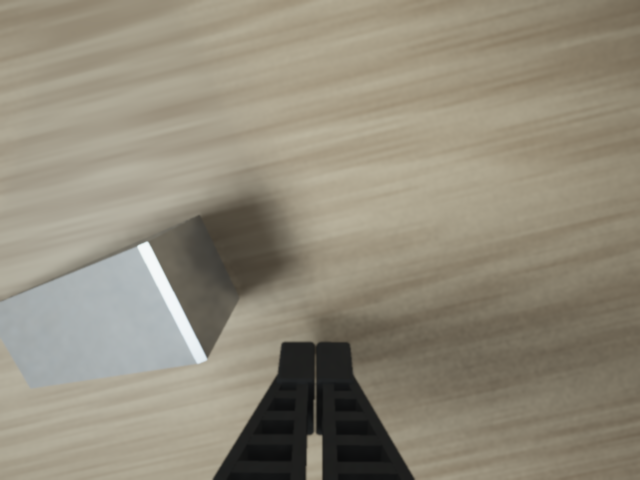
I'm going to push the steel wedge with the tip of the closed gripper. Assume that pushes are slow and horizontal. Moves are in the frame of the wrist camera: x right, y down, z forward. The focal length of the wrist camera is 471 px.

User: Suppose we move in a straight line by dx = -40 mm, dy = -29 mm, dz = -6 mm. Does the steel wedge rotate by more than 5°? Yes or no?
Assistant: Yes

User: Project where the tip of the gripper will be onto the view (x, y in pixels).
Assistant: (146, 248)

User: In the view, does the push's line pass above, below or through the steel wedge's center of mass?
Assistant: Above it
